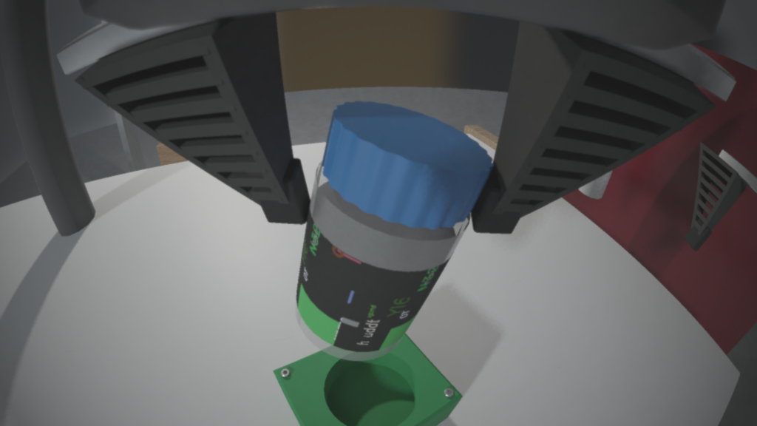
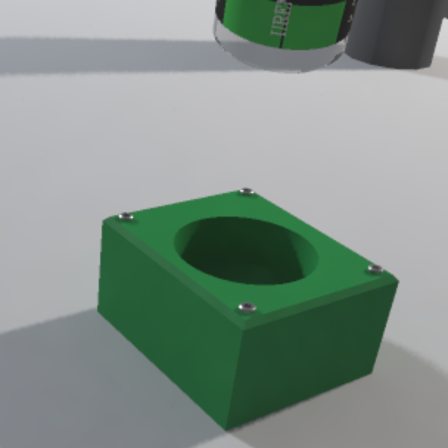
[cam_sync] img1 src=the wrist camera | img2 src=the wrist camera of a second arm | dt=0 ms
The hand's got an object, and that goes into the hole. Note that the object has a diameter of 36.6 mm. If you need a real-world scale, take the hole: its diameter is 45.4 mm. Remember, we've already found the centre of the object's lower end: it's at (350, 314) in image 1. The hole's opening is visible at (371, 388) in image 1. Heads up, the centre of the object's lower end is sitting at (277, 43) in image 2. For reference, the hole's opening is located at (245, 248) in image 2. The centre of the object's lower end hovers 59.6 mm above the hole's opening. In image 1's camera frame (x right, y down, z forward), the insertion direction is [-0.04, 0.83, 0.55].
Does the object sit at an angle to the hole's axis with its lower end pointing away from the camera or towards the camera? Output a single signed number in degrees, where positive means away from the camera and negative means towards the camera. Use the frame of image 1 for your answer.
+1
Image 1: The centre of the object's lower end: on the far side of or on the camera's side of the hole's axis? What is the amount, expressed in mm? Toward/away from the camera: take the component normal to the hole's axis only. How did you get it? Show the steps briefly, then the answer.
Image 1: lower end at (350, 314), hole at (371, 388)
Image 2: lower end at (277, 43), hole at (245, 248)
Let g be the gap along the axis, d the offset away from image 1's camera, and s the offset to the right in image 1
s ≈ -8.0 mm
In image 1 it looks 24.0 mm out along the axis: 0.4 g + 0.92 d + 0.06 s = 24.0
In image 2 it looks 57.0 mm out along the axis: 0.9 g + 0.1 d - 0.43 s = 57.0
Solving: g = 59.4 mm, d = 0.8 mm
Answer: far side, 0.8 mm
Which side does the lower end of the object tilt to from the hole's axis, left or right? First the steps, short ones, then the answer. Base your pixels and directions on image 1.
Lower end at (350, 314)
50 mm back along its center line: (397, 182)
If it were straight, that would be at (346, 174)
The difference has a component of 51.7 px right
At about 4.46 px/mm, that's 51.7 / 4.46 = 11.6 mm
Its upper end leans asin(11.6 / 50) = 13° that way, so its lower end points left
Answer: left
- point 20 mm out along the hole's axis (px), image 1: (372, 370)
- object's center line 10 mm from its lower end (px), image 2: (284, 7)
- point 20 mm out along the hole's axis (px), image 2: (256, 188)
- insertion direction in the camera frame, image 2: [-0.09, 0.82, 0.57]
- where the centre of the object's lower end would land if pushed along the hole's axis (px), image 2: (245, 236)
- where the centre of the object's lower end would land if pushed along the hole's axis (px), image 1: (354, 386)
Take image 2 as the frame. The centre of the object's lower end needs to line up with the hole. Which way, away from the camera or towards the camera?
towards
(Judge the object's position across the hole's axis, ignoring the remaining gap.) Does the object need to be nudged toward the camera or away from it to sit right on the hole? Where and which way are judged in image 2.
Toward it
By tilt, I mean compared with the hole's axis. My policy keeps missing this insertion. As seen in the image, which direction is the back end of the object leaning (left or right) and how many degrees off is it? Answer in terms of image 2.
Right, 2 degrees
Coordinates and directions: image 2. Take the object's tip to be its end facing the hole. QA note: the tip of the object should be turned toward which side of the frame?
Right
